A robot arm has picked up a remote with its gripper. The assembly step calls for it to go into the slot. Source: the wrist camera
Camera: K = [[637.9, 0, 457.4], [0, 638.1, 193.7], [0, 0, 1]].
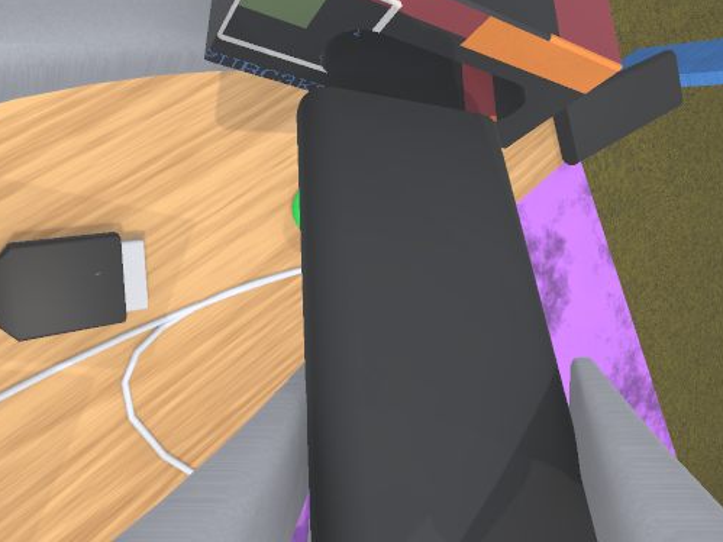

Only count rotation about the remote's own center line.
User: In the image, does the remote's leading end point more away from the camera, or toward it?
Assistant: away
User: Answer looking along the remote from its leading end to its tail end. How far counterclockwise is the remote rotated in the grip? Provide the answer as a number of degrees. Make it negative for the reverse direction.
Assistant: 25.9
